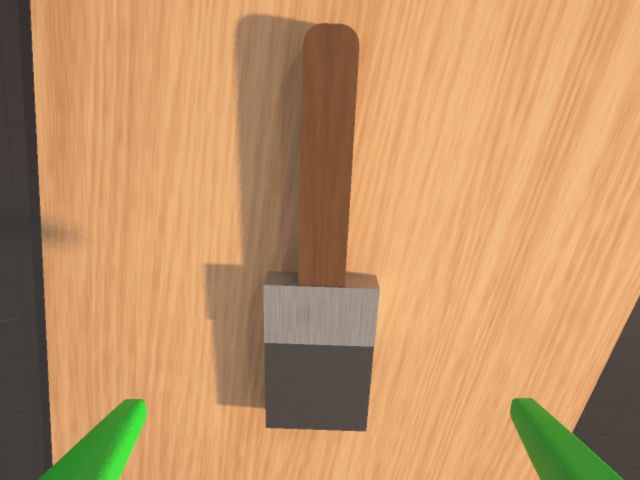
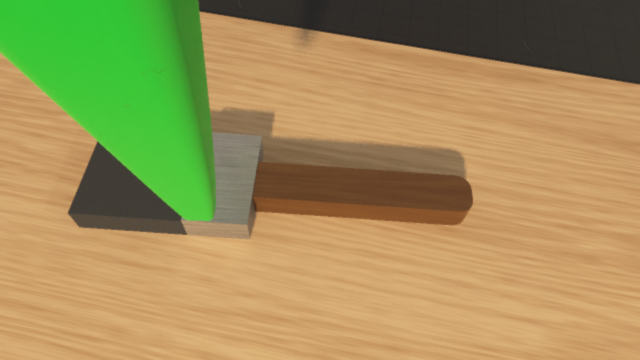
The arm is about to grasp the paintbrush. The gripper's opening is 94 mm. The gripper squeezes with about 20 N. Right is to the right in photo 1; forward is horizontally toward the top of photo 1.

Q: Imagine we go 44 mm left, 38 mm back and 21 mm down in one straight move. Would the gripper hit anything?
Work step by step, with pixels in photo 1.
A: Path of the gripper's tip: (327, 407) to (195, 451)
Height above the table: 73 mm to 52 mm
Nothing is in the way.
Answer: No.
